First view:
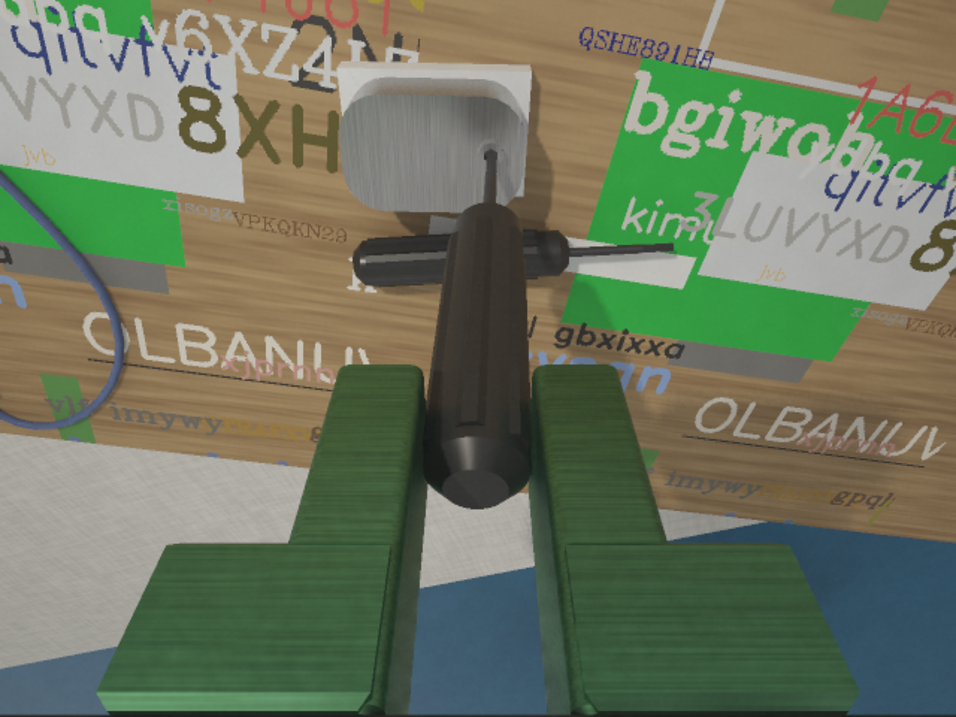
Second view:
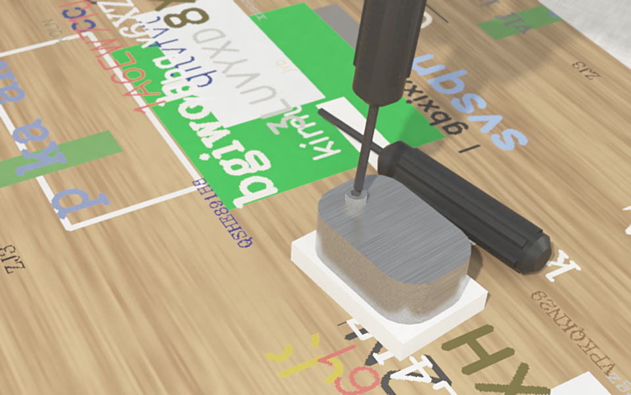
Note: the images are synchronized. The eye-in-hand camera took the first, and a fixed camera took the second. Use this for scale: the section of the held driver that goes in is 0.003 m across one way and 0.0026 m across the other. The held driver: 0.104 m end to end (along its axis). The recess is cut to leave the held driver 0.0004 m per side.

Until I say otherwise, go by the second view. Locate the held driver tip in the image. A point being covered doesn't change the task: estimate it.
[357, 188]
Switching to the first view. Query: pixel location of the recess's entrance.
[490, 156]
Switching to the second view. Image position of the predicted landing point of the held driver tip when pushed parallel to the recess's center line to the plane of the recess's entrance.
[357, 191]
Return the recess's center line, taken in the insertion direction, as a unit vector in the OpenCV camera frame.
[-0.05, 0.75, 0.66]
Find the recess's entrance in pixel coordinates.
[356, 192]
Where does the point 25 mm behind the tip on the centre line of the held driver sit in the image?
[370, 123]
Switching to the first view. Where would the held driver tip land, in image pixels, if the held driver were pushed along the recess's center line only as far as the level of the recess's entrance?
[491, 158]
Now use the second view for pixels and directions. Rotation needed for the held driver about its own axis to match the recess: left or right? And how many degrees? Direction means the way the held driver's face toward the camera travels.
Can't tell exactly from this view: somewhere between 15 deg left and 16 deg right. A closer look or another angle would help.
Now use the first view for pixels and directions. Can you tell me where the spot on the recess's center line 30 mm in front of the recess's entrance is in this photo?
[492, 203]
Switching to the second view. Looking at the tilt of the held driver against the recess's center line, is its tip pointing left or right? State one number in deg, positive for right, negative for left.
-4
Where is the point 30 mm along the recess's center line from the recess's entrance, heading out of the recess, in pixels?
[364, 115]
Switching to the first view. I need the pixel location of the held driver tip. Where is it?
[491, 160]
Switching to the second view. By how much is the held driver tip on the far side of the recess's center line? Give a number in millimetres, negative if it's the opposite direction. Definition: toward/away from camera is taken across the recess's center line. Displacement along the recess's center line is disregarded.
0.7
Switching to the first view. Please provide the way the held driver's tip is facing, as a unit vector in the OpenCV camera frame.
[0.04, -0.67, 0.74]
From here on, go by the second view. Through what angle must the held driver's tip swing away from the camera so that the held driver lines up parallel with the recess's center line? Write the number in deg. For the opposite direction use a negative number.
1
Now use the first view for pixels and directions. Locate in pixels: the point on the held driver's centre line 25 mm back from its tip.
[489, 206]
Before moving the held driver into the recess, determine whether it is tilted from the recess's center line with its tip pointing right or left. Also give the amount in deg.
2 deg right
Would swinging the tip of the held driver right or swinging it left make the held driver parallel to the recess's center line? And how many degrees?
2 deg left
